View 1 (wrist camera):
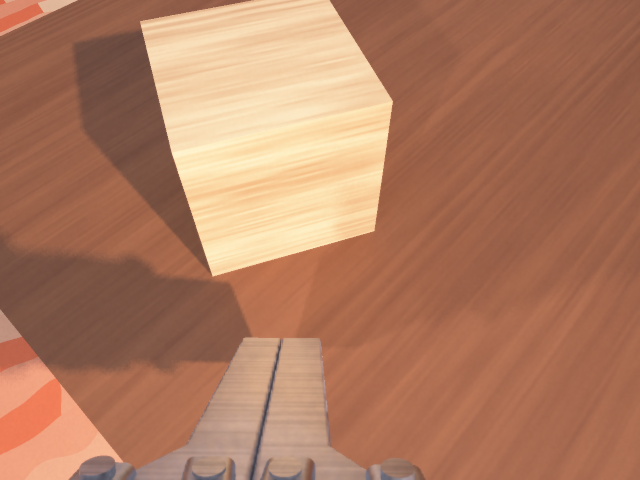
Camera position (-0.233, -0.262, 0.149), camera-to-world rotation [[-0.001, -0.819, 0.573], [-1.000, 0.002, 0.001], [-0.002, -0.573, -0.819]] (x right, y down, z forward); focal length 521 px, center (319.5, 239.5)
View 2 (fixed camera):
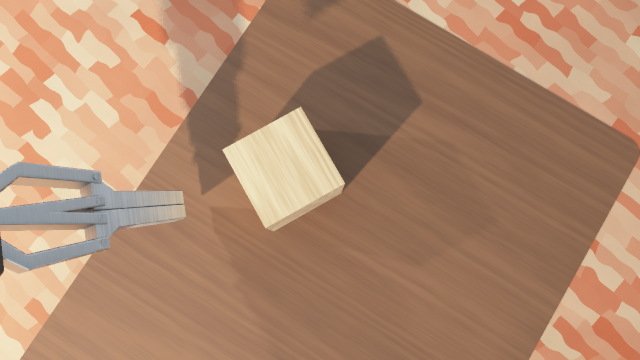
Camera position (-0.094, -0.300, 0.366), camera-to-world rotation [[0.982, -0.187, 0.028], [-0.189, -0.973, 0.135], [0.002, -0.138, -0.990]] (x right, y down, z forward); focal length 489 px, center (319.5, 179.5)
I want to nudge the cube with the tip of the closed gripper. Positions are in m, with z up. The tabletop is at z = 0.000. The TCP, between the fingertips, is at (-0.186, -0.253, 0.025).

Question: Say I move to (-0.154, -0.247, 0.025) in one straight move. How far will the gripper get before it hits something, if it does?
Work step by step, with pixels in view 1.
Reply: Path of the gripper's tip: (281, 373) to (266, 265)
Height above the table: 0.025 m to 0.025 m
Nothing is in the way.
Answer: All the way
